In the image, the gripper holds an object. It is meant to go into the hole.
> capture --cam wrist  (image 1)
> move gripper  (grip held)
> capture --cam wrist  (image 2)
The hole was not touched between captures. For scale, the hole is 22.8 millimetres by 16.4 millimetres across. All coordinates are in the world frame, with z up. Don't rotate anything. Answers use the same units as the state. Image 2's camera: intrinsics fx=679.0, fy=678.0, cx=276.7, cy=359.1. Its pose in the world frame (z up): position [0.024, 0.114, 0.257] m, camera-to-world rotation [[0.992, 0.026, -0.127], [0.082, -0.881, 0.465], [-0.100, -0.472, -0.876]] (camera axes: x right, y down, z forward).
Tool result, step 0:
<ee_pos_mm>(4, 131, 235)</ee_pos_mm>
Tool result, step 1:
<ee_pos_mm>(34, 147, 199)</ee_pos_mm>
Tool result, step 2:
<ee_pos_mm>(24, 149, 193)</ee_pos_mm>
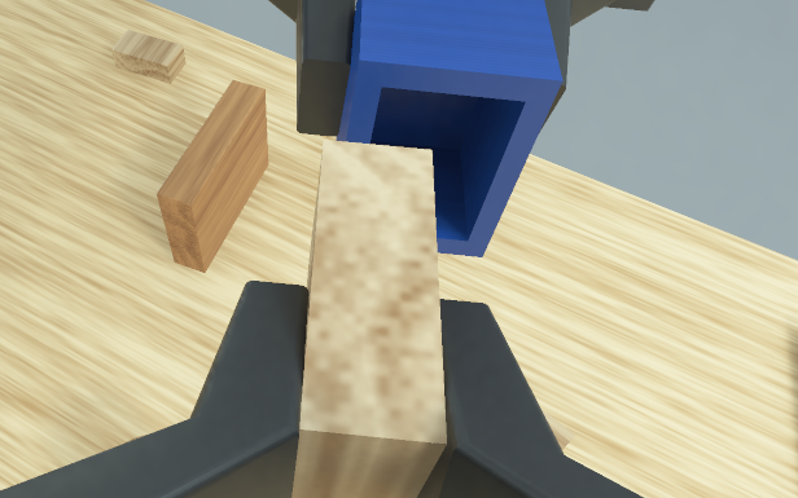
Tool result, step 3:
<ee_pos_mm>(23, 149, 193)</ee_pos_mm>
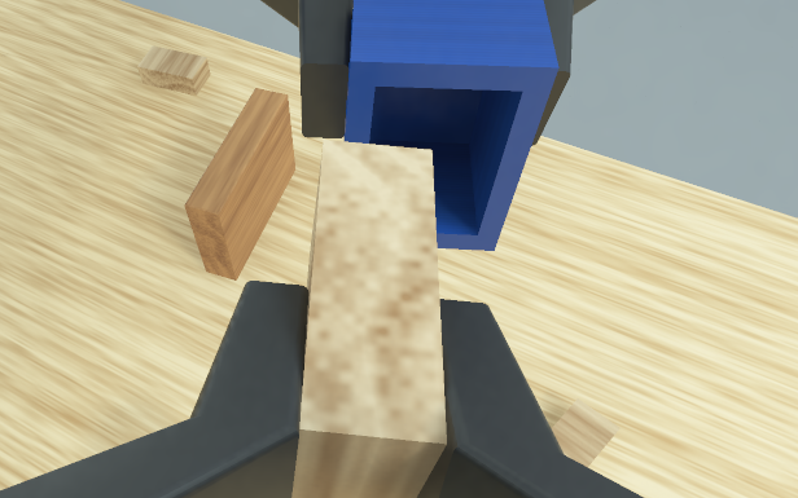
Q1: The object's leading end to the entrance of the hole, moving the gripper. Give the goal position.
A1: (31, 158, 189)
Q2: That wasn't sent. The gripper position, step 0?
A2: (4, 131, 235)
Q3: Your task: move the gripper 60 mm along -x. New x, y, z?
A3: (-37, 149, 193)
